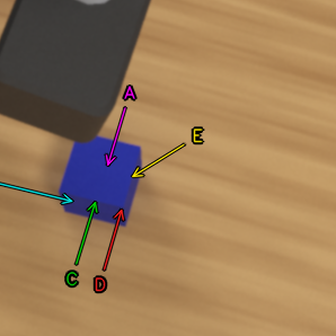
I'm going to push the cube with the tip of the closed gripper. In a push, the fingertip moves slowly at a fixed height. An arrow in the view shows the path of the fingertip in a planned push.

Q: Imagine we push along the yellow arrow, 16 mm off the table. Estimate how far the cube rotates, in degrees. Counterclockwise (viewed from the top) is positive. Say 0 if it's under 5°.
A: 0
